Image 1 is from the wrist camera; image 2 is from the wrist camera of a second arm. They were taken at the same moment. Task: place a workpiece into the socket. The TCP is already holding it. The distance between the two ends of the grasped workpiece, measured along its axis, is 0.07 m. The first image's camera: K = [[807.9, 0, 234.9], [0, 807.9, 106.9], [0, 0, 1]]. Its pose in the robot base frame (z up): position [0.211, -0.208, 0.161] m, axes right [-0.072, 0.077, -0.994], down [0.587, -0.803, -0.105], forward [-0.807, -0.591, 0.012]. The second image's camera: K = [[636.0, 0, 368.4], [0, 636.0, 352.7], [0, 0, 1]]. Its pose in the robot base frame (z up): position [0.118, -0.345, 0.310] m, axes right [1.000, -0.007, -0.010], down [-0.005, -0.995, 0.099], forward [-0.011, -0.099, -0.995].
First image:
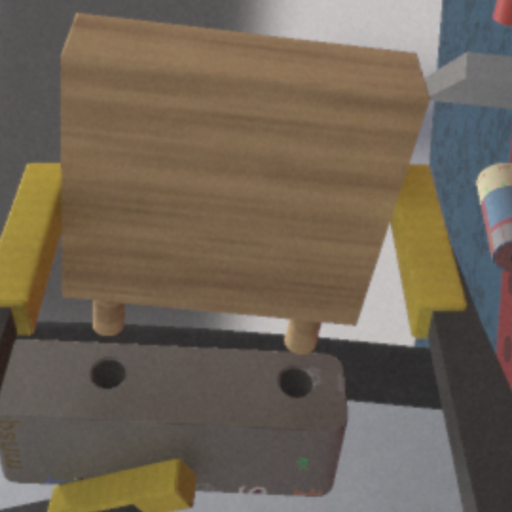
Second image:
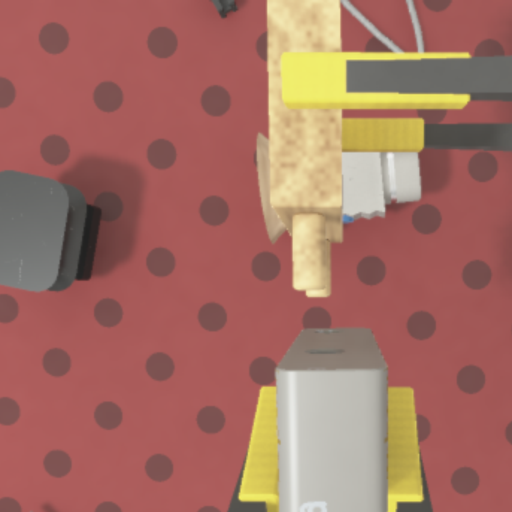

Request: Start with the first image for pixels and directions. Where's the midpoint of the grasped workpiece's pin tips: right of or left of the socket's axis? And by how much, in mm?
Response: right, 0.1 mm

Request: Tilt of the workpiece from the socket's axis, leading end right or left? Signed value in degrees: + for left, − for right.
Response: +4

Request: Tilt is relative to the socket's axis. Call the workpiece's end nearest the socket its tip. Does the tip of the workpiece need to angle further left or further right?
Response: Further right

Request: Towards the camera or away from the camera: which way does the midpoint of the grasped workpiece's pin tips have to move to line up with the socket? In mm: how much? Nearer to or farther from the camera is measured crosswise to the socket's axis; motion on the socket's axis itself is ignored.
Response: towards, 2.7 mm

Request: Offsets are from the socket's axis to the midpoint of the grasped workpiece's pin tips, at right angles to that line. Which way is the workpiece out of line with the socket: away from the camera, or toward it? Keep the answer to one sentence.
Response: It is out of line away from the camera.
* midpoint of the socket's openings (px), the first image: (202, 377)
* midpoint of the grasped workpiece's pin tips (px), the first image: (204, 334)
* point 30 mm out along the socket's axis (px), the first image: (205, 281)
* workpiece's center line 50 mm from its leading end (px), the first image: (233, 149)
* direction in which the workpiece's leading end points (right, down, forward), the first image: [-0.12, 0.80, 0.59]
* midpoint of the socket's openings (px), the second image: (327, 340)
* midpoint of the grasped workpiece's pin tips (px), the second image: (314, 293)
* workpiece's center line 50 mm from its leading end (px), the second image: (311, 69)
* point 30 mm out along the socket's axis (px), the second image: (325, 207)
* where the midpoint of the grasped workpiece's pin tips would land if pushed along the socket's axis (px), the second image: (315, 340)
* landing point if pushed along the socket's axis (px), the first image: (203, 366)

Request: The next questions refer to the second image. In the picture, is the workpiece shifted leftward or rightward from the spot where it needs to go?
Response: It's shifted leftward.

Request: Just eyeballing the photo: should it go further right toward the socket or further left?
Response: It should go further right.
